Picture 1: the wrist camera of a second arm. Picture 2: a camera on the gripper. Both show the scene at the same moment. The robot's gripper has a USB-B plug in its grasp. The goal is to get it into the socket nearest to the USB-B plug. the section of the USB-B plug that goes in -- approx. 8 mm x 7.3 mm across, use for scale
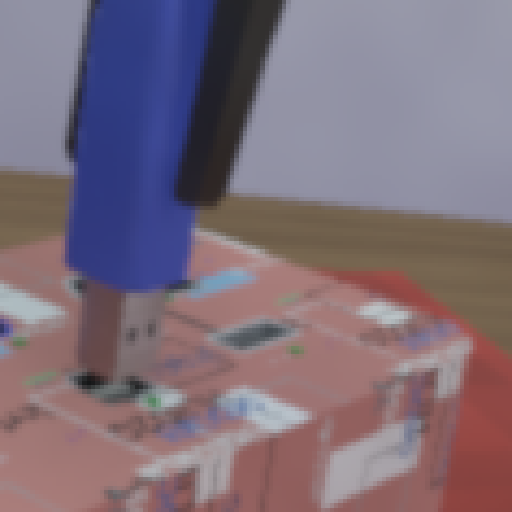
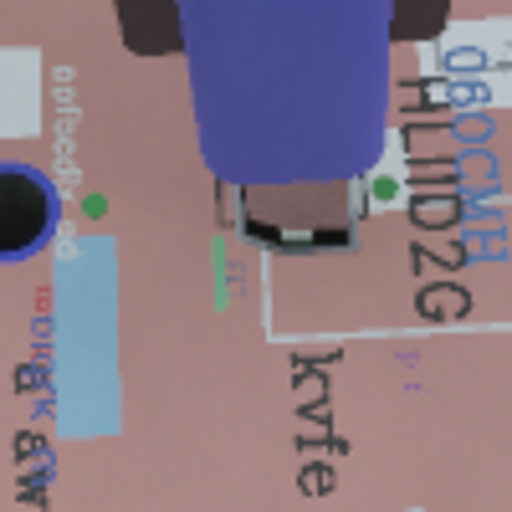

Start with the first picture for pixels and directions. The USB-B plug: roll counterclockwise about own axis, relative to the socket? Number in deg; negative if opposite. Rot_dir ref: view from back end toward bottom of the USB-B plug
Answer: 0
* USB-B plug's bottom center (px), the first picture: (112, 367)
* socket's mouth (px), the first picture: (109, 384)
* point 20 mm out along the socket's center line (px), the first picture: (129, 226)
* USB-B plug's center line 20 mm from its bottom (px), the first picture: (133, 208)
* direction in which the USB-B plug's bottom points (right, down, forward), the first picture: [-0.12, 0.94, 0.31]
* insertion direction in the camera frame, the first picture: [-0.12, 0.94, 0.31]
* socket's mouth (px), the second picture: (294, 194)
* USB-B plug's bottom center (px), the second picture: (295, 182)
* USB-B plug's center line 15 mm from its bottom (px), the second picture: (289, 89)
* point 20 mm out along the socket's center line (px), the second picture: (287, 71)
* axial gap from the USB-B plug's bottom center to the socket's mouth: 2.3 mm
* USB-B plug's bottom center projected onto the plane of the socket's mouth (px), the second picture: (296, 194)
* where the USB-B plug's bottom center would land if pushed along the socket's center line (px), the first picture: (110, 384)

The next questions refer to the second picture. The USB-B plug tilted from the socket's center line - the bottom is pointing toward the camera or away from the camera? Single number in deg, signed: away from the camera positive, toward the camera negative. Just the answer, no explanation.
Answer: 0
